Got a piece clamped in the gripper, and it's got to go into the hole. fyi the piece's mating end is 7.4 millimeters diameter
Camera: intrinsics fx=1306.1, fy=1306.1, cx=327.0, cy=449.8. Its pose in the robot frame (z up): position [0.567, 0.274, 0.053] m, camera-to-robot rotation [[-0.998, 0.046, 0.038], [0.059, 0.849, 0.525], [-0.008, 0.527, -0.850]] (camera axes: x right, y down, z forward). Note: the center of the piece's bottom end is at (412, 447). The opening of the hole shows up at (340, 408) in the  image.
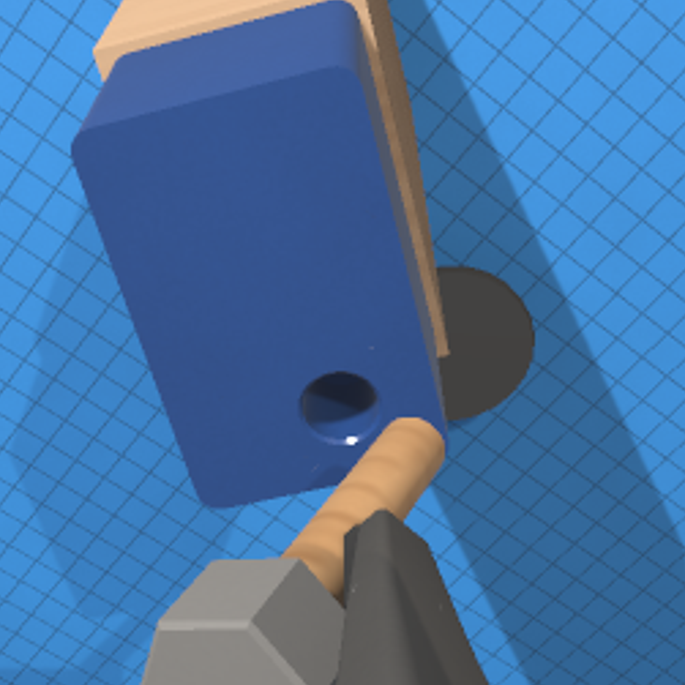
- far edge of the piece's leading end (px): (412, 477)
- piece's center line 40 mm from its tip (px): (269, 639)
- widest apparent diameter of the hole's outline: 76 px
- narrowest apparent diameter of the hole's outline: 66 px
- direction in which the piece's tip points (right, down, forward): [0.35, -0.40, 0.84]
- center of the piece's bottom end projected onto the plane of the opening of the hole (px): (404, 353)

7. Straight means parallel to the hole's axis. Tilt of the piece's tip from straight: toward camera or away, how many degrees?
Away, 7°

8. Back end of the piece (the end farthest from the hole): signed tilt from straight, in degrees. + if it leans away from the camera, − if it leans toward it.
-7°

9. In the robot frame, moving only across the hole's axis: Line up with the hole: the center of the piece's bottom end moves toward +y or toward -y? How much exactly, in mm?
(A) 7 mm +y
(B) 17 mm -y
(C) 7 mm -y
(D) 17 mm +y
A

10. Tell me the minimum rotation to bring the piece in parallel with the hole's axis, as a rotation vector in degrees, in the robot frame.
[-7, -20, 0]

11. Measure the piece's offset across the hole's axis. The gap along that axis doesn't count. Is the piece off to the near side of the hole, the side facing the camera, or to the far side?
near

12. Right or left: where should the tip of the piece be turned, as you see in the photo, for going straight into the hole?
left

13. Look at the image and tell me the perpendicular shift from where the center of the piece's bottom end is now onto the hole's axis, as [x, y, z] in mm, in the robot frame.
[8.4, 7.5, 0.0]

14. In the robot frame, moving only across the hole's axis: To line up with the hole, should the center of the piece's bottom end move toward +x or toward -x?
+x
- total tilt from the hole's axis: 21°
